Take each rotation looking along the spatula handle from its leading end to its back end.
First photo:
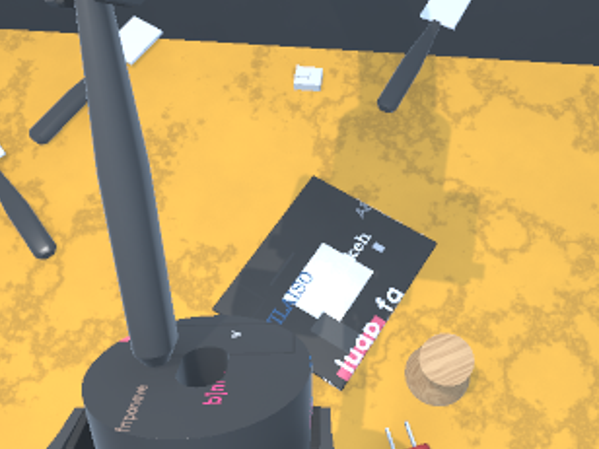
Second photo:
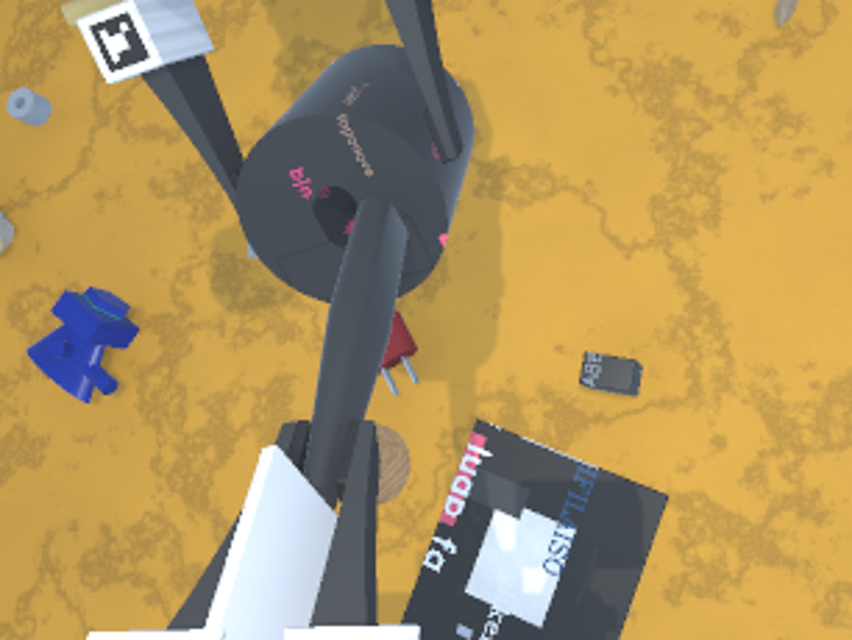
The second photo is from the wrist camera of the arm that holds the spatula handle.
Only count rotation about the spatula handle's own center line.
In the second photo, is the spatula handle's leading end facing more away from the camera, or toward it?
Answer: Away
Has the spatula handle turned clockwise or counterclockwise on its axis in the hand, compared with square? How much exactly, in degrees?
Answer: 22° clockwise
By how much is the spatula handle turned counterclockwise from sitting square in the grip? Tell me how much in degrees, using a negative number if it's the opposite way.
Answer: -22
